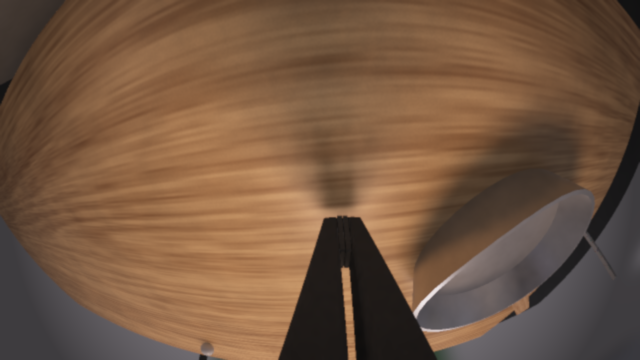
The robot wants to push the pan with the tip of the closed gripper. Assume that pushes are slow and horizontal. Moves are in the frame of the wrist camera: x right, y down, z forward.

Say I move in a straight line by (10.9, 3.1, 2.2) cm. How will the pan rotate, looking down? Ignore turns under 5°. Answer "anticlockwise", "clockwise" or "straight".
straight
